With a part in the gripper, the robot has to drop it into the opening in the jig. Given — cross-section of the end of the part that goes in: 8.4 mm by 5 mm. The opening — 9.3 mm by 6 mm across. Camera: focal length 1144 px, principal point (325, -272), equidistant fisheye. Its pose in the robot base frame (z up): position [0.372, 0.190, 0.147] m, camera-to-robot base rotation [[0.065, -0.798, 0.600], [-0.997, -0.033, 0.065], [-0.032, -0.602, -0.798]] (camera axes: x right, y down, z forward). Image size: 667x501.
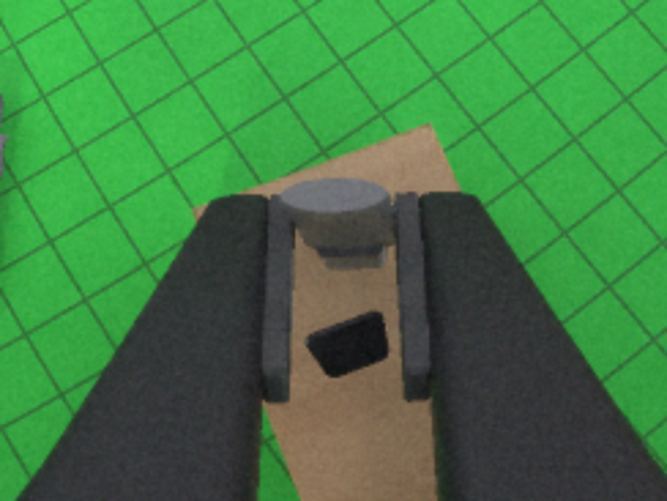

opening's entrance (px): (350, 345)
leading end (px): (355, 247)
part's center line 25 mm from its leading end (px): (335, 199)
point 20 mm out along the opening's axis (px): (348, 323)

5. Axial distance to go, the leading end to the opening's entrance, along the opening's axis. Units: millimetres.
Unclear from nearly end-on: roughly 0 to 14 mm. A look from the side would settle it.
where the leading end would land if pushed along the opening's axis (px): (355, 254)

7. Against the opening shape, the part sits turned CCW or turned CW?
CW

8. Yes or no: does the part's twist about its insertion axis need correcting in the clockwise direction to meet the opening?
No

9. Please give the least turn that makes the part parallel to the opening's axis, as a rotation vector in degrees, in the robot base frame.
[4, 1, 0]

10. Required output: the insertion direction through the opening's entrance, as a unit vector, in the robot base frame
[0.00, 0.00, -1.00]

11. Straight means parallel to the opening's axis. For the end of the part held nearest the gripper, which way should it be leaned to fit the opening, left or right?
right

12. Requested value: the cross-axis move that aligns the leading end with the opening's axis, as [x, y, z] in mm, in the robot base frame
[-10.8, -0.1, 0.0]

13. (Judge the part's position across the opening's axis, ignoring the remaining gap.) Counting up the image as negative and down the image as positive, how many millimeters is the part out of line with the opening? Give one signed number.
-10.8 mm

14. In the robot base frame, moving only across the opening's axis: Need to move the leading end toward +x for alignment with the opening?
no
